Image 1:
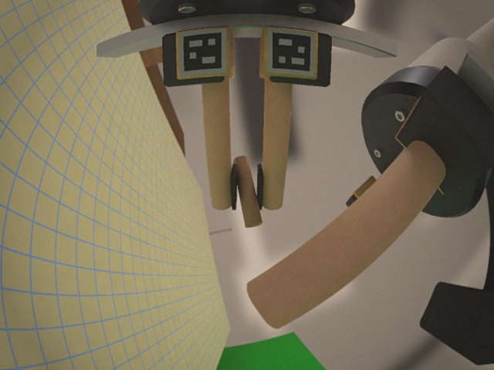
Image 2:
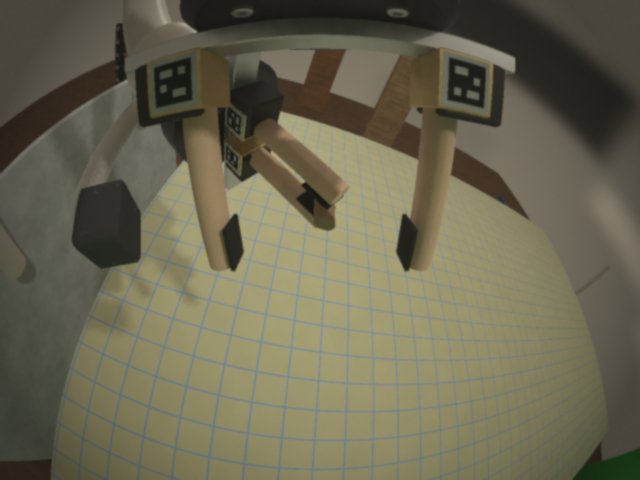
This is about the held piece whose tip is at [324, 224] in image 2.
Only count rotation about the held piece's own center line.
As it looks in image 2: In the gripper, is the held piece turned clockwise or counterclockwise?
Clockwise

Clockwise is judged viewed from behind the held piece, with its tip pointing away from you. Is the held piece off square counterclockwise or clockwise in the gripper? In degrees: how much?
Counterclockwise, 10 deg

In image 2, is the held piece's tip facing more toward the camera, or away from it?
Toward
